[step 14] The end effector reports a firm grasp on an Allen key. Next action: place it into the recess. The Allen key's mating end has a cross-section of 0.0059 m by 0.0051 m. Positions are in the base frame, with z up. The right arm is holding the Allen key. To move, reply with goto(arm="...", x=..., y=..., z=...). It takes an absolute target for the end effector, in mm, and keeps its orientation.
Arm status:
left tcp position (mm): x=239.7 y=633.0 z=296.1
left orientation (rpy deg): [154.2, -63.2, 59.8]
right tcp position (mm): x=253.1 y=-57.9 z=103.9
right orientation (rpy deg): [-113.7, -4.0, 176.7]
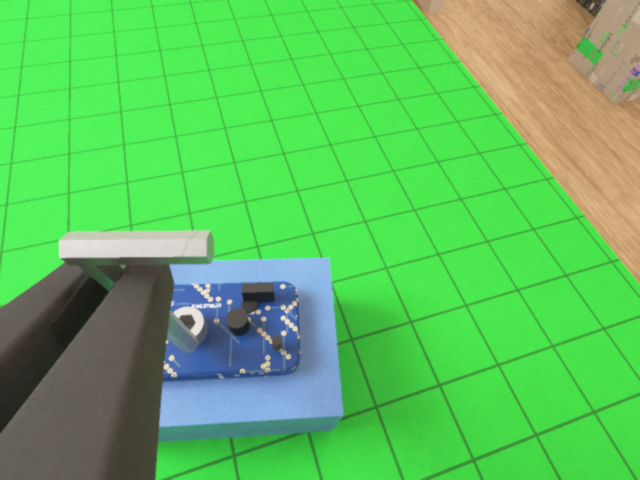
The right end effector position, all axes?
x=253.1 y=-57.9 z=103.9
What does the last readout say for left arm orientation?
[154.2, -63.2, 59.8]
